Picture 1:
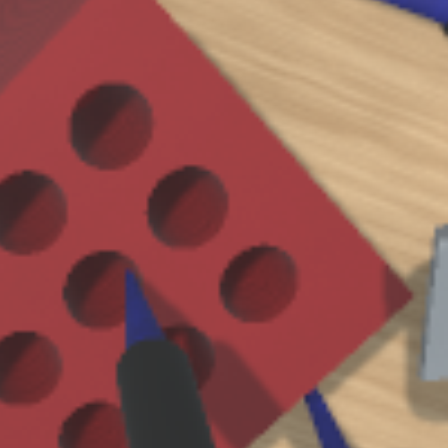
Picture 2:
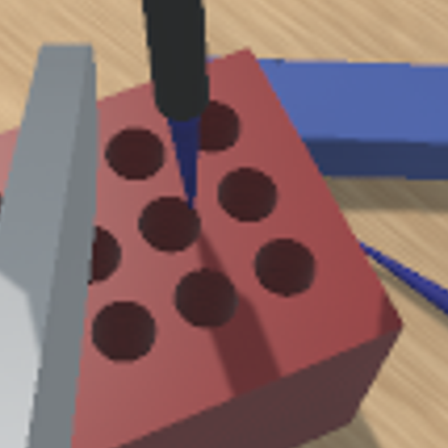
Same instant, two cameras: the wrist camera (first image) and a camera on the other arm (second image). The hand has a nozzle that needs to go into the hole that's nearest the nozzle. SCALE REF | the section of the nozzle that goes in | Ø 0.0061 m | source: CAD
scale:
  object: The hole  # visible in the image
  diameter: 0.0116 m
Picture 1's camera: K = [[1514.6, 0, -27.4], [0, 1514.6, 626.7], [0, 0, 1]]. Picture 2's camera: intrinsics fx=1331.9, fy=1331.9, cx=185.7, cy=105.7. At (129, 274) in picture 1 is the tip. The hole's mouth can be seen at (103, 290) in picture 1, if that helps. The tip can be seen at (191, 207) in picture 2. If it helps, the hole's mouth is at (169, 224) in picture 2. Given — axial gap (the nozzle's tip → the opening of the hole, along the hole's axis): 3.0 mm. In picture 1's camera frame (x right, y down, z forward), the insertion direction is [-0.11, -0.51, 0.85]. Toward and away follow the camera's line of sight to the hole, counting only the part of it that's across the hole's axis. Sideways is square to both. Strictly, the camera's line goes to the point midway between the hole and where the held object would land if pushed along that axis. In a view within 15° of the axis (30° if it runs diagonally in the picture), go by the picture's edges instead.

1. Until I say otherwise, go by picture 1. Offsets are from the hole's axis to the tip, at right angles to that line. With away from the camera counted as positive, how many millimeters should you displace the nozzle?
1.2 mm
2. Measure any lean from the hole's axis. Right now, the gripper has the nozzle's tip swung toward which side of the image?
Right
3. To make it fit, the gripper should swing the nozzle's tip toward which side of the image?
Left
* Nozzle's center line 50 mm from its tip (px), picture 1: (164, 419)
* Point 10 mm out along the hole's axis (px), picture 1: (117, 314)
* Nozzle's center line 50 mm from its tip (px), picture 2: (177, 48)
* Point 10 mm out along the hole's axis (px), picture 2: (173, 199)
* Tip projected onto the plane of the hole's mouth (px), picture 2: (190, 214)
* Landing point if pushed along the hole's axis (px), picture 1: (124, 267)
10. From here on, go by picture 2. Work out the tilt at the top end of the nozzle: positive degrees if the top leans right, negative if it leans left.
-7°
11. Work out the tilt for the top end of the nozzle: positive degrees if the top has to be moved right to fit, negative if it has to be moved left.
+7°
